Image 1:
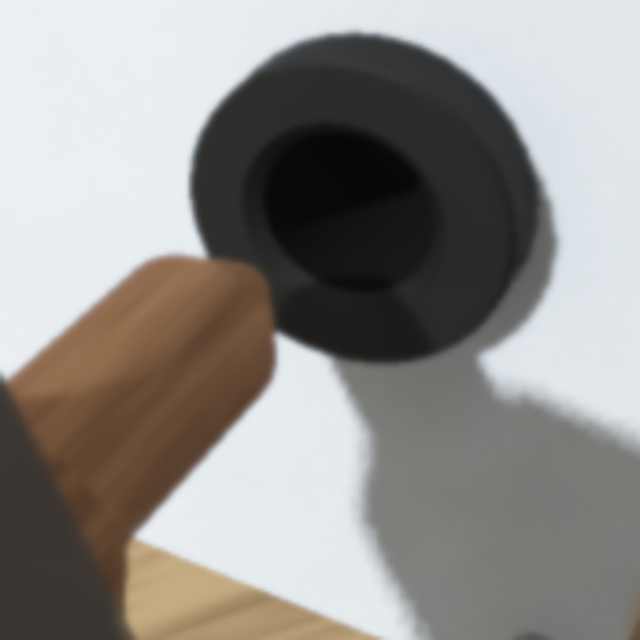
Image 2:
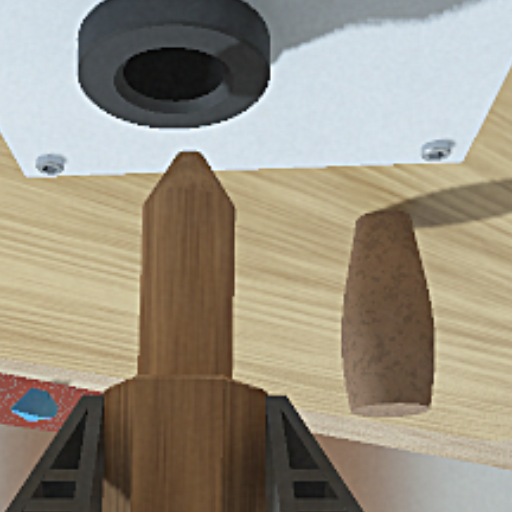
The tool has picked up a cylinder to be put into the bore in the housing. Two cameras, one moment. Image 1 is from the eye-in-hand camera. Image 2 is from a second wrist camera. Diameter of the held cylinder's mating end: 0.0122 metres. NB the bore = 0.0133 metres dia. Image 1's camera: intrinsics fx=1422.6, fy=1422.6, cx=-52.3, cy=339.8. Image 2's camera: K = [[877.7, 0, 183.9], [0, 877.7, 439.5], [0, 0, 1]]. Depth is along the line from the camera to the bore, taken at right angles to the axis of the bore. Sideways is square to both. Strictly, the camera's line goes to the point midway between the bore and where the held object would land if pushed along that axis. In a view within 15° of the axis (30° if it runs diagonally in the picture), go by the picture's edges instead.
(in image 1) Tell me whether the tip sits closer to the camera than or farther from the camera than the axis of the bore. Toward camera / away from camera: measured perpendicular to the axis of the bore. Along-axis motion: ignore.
farther

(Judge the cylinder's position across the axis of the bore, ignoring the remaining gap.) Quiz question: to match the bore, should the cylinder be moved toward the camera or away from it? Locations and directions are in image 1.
Toward it

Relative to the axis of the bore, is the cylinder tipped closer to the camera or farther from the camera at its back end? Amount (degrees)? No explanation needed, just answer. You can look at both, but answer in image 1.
0 degrees
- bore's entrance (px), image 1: (339, 221)
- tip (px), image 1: (245, 285)
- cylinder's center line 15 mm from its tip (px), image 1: (137, 390)
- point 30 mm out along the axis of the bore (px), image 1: (142, 447)
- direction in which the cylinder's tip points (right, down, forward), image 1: [0.60, -0.48, 0.64]
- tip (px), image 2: (190, 156)
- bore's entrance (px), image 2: (173, 82)
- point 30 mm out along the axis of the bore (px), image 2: (173, 304)
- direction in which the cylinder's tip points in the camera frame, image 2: [0.02, -0.99, 0.12]
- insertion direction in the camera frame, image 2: [0.00, -0.99, 0.15]
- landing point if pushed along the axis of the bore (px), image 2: (190, 96)
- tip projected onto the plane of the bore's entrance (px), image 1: (294, 231)

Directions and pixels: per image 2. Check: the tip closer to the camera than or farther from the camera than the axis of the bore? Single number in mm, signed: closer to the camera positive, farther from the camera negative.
-3.2

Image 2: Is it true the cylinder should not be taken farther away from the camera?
Yes

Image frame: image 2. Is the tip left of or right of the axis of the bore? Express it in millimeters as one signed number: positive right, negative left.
2.1

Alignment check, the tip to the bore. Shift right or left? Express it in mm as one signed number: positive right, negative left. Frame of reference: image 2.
-2.1
